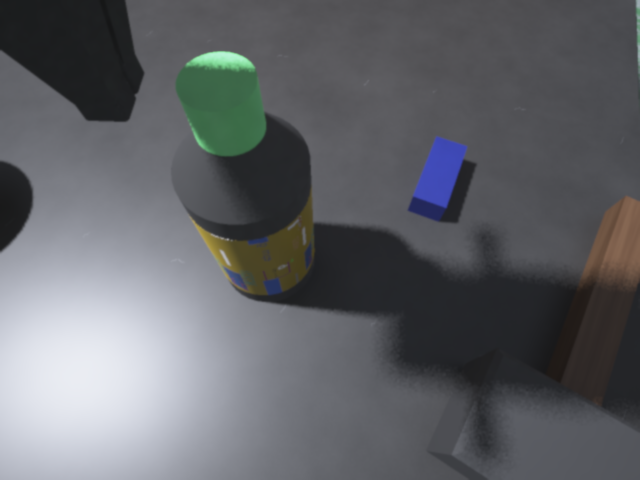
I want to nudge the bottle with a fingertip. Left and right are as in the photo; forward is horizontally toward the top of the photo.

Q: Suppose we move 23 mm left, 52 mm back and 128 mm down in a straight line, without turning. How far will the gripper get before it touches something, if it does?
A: All the way
